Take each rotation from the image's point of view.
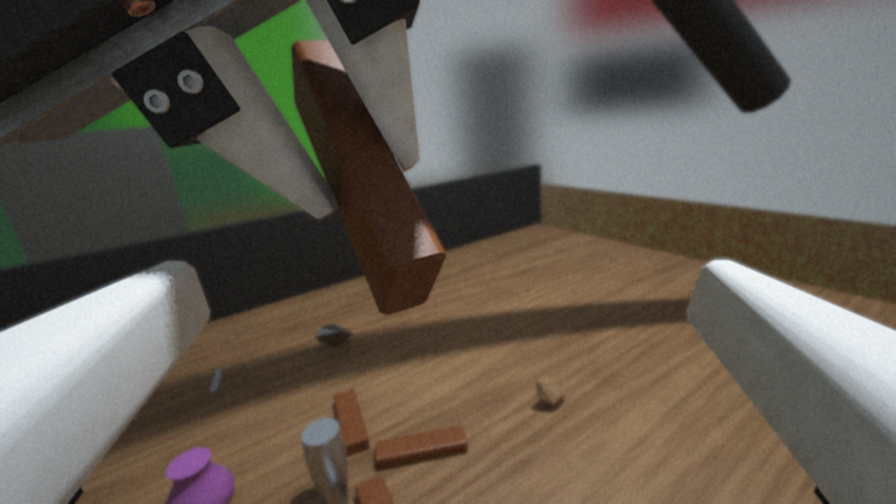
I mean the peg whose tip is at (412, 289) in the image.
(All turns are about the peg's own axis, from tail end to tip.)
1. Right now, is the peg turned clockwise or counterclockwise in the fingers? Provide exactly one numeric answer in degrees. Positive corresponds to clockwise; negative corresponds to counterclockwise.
31
